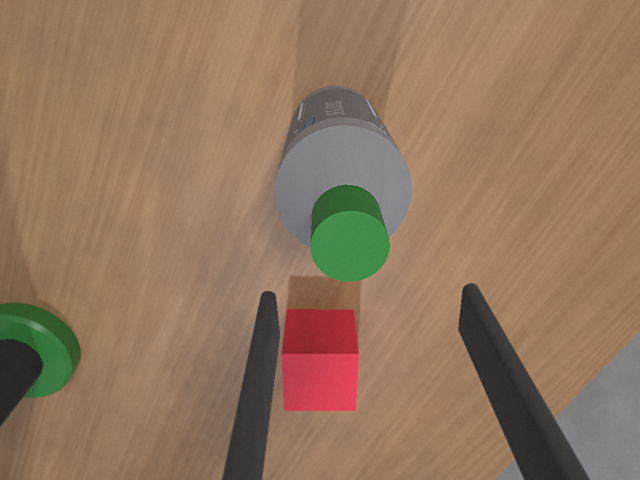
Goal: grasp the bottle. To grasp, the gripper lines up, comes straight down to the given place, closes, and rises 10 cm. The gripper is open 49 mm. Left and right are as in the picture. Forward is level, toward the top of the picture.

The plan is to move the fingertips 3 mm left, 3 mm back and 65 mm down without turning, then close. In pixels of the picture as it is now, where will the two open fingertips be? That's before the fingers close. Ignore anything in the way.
[283, 225] and [405, 220]

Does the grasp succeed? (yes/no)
yes
